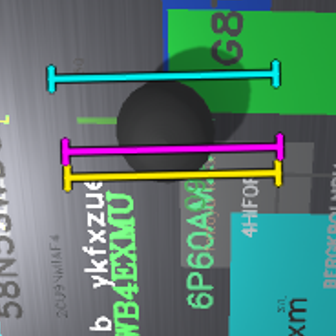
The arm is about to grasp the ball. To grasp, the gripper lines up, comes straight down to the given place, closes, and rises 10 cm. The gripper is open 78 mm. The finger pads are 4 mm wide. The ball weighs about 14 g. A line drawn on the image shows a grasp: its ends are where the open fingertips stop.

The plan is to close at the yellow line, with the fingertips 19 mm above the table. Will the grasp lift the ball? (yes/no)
no
